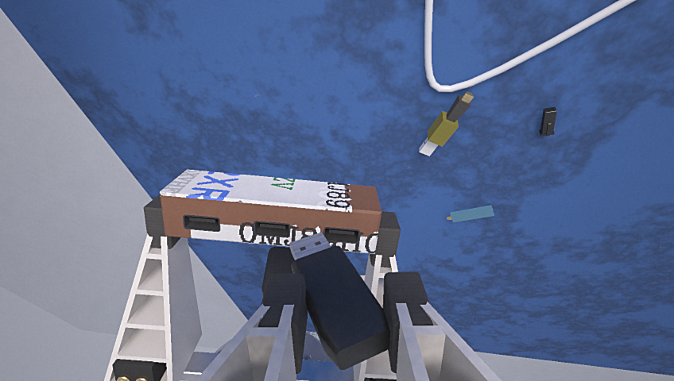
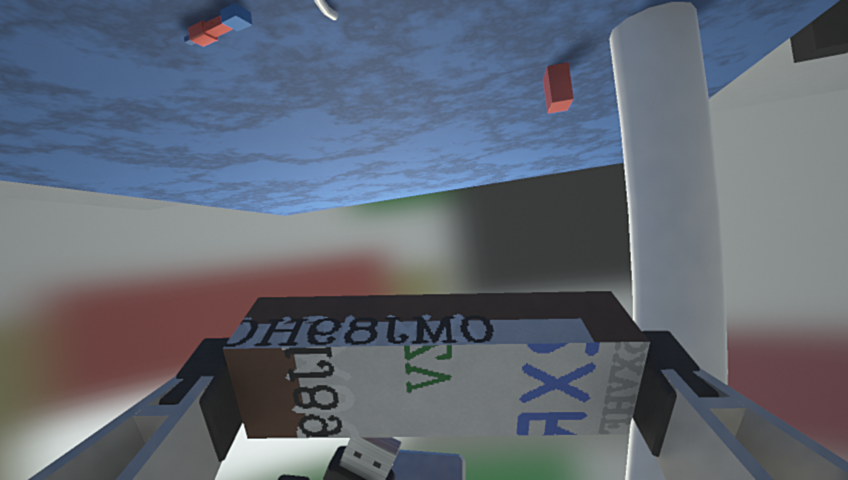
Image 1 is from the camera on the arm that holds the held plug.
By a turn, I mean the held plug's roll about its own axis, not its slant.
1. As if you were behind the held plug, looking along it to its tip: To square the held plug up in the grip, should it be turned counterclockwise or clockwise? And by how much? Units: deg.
Clockwise, 7 degrees

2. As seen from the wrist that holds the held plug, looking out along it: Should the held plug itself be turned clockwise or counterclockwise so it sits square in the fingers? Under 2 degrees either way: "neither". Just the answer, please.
Clockwise
